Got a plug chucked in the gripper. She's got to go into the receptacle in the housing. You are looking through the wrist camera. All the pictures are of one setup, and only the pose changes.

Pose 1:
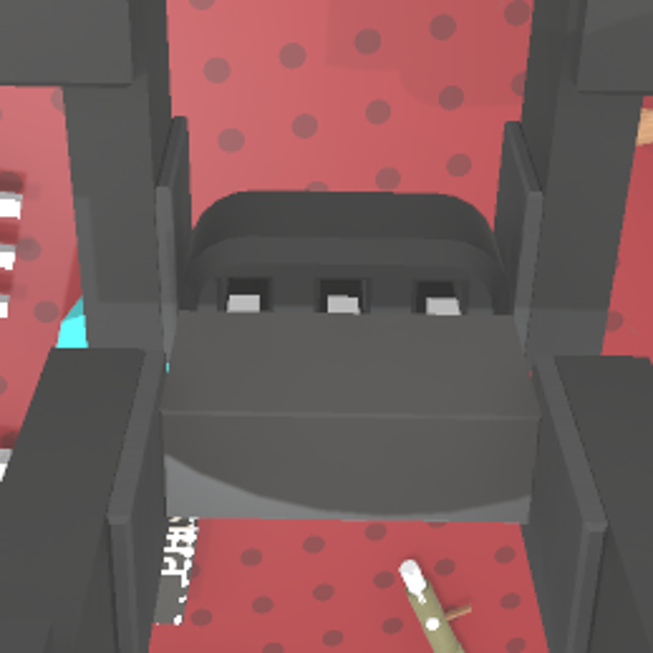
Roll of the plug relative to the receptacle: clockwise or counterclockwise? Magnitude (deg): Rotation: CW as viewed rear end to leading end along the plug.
0 deg
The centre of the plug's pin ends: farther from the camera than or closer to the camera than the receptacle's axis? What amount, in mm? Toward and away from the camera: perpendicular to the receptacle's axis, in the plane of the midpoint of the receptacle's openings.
0.0 mm
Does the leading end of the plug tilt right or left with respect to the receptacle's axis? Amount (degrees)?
0 deg

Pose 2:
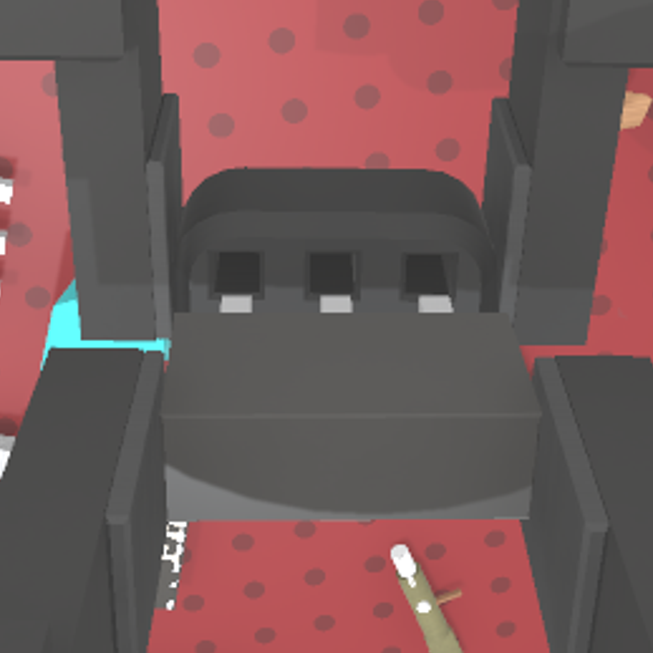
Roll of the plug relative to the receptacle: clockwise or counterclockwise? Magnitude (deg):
0 deg
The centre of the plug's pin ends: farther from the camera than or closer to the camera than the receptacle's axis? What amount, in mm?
farther, 2.1 mm
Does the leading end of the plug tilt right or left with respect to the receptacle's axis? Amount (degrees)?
left, 1 deg
